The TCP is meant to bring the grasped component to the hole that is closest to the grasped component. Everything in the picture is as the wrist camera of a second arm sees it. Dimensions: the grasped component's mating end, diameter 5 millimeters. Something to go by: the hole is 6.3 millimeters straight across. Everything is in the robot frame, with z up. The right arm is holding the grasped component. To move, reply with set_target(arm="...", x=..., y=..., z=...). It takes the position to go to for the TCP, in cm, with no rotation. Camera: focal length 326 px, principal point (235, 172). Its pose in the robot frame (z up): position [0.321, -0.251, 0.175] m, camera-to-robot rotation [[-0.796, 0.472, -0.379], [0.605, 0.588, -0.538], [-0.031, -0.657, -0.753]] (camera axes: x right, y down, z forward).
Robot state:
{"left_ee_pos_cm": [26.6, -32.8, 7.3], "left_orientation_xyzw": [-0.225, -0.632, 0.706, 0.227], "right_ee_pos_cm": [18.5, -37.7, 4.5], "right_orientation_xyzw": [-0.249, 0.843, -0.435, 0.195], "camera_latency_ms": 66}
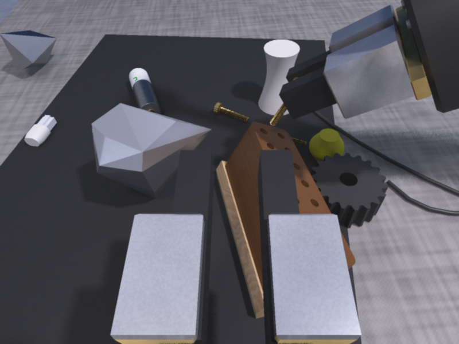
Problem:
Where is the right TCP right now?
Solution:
[18.5, -37.7, 4.5]

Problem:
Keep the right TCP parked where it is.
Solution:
set_target(arm="right", x=18.5, y=-37.7, z=4.5)
